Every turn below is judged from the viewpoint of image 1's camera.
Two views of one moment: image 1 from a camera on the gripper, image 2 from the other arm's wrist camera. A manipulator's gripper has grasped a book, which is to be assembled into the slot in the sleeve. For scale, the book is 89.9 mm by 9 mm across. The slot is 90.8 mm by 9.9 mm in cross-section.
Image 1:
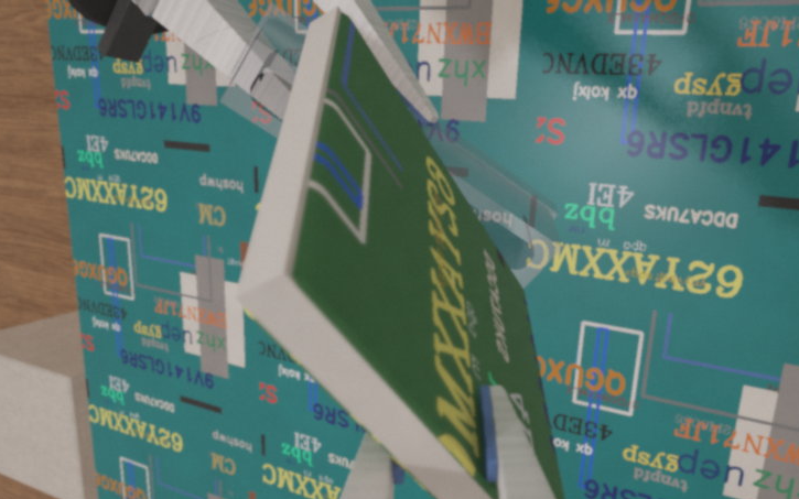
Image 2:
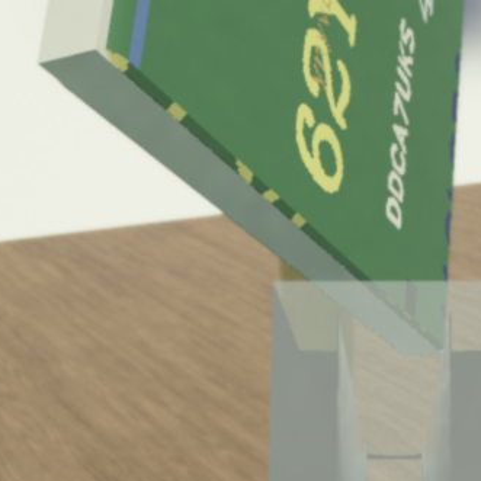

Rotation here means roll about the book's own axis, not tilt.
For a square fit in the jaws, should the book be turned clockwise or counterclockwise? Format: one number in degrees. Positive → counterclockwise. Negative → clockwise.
-28

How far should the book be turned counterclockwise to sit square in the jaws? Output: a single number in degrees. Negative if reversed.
-28
